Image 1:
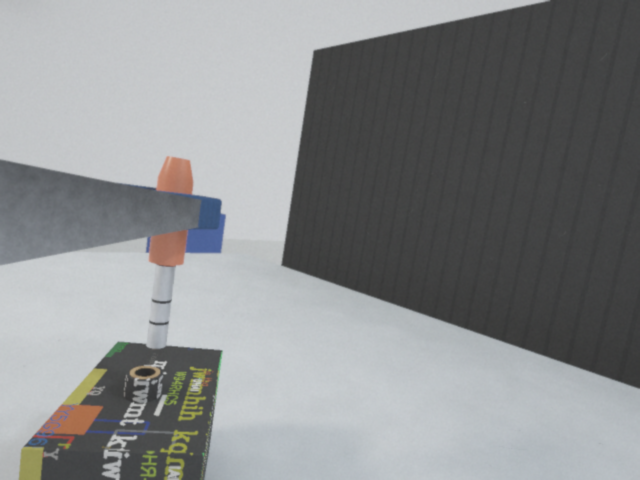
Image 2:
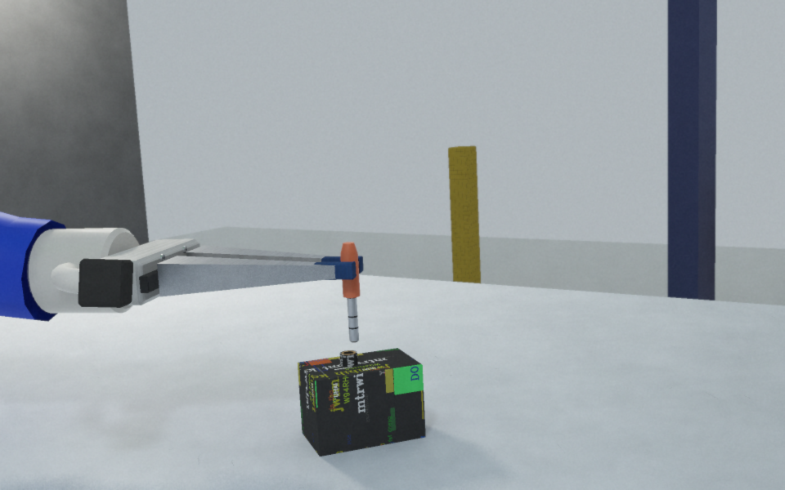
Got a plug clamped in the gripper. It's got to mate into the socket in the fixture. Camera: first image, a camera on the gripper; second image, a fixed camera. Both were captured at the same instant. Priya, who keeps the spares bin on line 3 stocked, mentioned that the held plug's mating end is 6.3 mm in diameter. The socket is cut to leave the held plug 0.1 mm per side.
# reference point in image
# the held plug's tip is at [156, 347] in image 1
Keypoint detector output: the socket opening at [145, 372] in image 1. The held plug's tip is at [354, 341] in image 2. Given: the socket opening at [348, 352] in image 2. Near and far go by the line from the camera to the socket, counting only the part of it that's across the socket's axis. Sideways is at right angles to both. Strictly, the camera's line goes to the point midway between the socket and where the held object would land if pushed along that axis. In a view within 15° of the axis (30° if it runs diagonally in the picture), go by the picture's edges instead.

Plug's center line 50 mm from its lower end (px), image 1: [173, 202]
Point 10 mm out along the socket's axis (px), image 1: [148, 343]
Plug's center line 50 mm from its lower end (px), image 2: [349, 265]
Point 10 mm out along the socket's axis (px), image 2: [347, 337]
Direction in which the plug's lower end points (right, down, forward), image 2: [0.05, 0.99, 0.15]
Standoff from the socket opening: 7.3 mm
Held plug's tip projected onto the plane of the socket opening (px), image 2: [354, 352]
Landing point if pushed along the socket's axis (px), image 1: [153, 367]
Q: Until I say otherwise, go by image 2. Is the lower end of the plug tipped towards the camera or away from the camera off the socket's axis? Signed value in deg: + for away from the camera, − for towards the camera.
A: 0
